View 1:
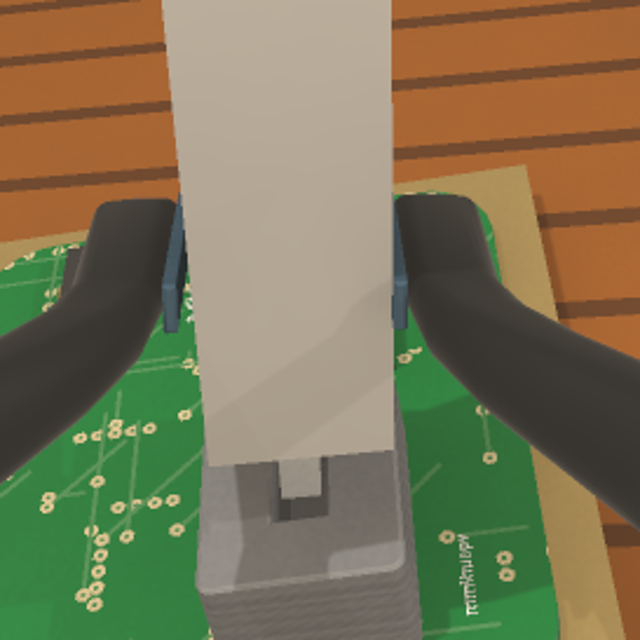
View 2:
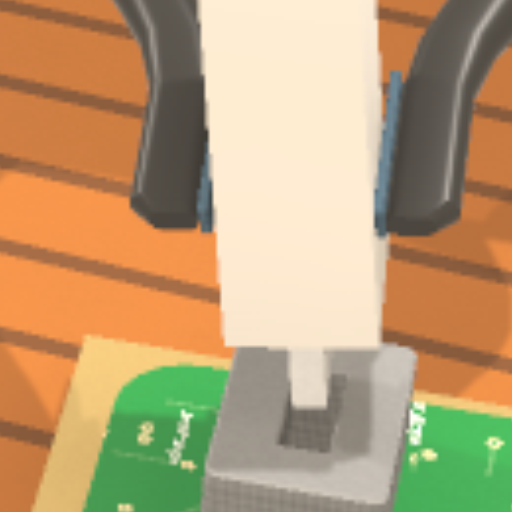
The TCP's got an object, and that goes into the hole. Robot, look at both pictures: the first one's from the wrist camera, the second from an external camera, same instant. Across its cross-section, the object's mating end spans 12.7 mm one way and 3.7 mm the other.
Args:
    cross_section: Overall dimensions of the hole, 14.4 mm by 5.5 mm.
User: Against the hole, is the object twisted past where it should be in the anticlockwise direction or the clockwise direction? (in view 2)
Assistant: anticlockwise
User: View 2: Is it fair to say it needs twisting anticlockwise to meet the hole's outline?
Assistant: No
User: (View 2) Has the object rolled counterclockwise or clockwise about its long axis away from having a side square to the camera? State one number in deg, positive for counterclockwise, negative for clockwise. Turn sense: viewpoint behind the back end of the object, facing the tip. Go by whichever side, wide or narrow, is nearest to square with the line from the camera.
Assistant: -6
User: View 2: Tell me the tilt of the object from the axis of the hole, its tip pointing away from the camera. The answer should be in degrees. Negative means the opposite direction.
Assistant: -2
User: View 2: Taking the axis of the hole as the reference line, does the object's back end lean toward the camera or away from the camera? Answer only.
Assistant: away
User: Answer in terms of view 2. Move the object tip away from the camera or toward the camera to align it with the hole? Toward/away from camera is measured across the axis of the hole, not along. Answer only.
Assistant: toward
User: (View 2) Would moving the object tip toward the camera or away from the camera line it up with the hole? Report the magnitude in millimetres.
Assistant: toward, 1.6 mm
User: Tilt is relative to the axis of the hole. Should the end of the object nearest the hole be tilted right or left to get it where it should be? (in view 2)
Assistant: left
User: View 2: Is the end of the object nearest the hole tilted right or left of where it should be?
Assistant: right
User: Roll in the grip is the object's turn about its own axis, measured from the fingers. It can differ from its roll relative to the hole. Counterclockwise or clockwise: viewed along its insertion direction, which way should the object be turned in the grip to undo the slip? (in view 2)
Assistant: It should be turned clockwise in the grip.
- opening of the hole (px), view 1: [297, 458]
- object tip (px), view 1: [296, 447]
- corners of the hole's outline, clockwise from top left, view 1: [271, 407], [323, 400], [326, 513], [270, 521]
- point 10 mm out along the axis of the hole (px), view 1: [278, 387]
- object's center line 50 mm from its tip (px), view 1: [271, 15]
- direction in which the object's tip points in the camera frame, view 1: [0.04, 0.84, 0.55]
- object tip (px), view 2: [313, 374]
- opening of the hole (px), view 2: [312, 408]
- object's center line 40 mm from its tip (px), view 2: [292, 58]
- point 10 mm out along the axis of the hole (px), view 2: [321, 333]
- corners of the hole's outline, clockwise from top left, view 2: [297, 365], [346, 373], [329, 452], [278, 443]
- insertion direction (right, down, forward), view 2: [-0.01, 0.87, 0.50]
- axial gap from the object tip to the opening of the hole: 3.3 mm
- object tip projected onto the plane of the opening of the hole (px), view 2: [310, 399]
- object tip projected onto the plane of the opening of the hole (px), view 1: [302, 470]
